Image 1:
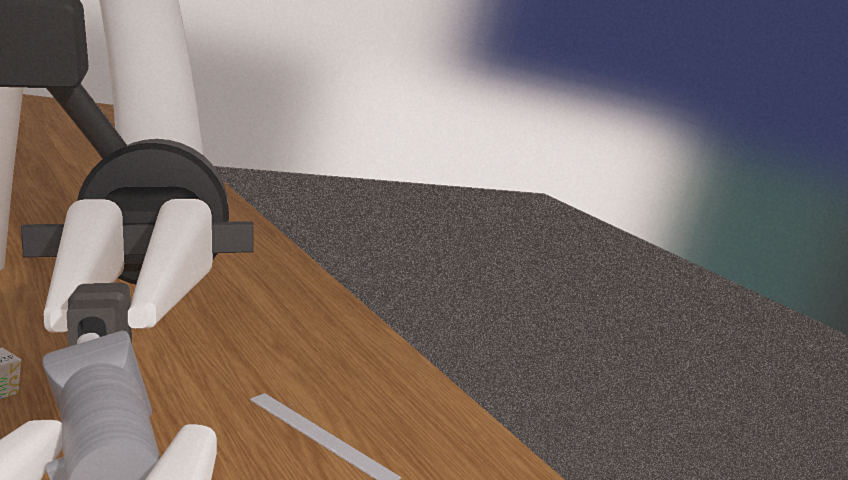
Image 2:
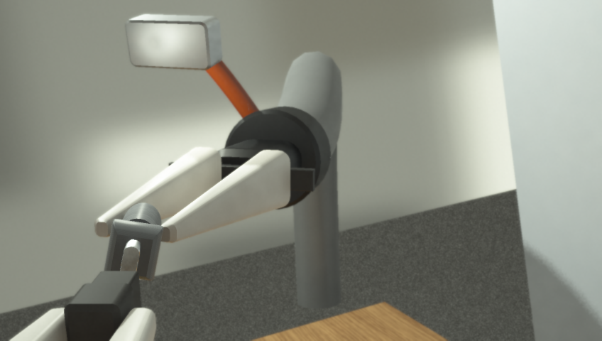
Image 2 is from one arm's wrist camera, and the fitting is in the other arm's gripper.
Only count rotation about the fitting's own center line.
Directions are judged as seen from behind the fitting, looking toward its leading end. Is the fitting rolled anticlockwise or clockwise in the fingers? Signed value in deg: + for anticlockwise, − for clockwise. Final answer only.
11

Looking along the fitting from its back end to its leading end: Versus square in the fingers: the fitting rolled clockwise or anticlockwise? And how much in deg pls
anticlockwise, 11 degrees

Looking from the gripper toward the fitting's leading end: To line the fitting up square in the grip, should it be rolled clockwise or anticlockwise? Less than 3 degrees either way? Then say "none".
clockwise

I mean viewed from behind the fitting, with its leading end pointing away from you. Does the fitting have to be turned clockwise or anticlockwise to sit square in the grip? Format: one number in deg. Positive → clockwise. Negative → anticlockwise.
11
